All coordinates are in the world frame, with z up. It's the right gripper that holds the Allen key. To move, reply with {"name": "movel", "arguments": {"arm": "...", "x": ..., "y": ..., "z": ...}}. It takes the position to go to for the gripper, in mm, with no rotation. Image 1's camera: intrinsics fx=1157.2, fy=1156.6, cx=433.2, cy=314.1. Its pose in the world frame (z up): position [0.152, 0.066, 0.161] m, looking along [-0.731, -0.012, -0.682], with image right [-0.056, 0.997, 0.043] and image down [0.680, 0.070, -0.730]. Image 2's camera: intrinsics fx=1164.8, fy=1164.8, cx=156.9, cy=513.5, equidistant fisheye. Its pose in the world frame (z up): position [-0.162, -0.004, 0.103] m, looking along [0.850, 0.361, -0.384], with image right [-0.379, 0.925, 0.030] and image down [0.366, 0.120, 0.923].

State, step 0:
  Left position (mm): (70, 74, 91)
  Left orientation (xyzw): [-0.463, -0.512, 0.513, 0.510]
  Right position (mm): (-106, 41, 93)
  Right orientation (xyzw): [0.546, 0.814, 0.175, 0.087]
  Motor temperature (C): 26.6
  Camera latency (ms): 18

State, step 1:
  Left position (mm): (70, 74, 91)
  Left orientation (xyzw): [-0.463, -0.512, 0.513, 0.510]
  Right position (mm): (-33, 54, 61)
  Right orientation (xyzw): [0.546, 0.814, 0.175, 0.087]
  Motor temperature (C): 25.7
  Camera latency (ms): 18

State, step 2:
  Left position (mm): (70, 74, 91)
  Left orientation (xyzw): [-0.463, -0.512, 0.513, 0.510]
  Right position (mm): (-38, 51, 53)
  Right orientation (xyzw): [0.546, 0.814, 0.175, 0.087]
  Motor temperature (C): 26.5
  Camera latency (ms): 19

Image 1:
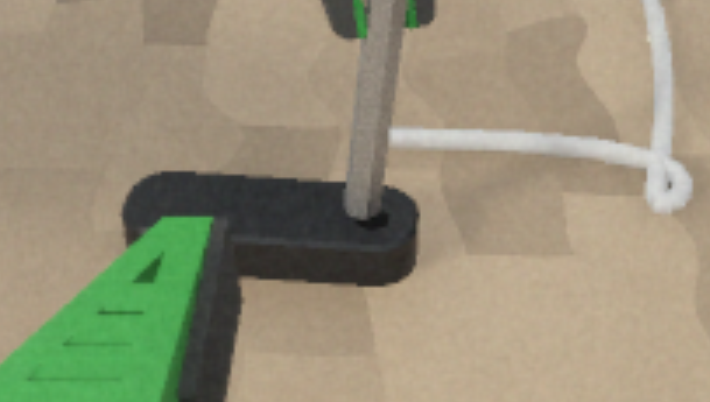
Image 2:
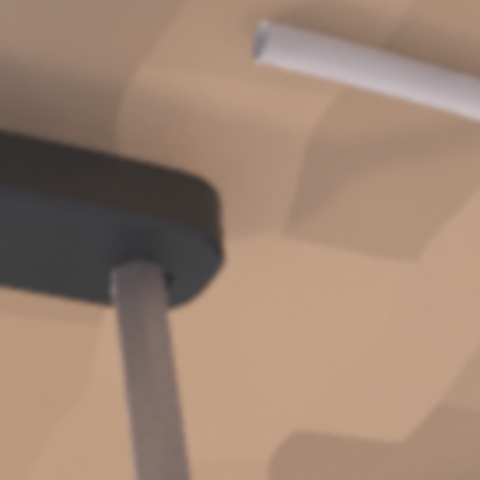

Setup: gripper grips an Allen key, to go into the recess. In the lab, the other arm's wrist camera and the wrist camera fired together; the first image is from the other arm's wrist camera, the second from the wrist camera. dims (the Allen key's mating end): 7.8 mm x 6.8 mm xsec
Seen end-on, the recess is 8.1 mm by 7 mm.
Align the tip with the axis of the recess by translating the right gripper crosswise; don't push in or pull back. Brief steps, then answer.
Now at (-38, 51, 53)
Move by (2, 2, 0)
x: -38 + 2 = -36
y: 51 + 2 = 53
z: 53 + 0 = 53
Final answer: {"name": "movel", "arguments": {"arm": "right", "x": -36, "y": 53, "z": 53}}
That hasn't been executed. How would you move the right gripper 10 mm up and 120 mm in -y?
{"name": "movel", "arguments": {"arm": "right", "x": -38, "y": -69, "z": 63}}
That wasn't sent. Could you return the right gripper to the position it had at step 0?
{"name": "movel", "arguments": {"arm": "right", "x": -106, "y": 41, "z": 93}}
